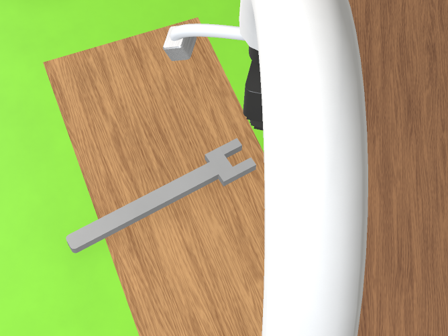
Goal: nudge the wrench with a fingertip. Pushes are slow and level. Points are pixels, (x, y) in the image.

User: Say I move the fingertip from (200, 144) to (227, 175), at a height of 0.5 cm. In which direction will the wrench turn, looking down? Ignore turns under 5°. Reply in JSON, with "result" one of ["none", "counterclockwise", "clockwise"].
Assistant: {"result": "clockwise"}
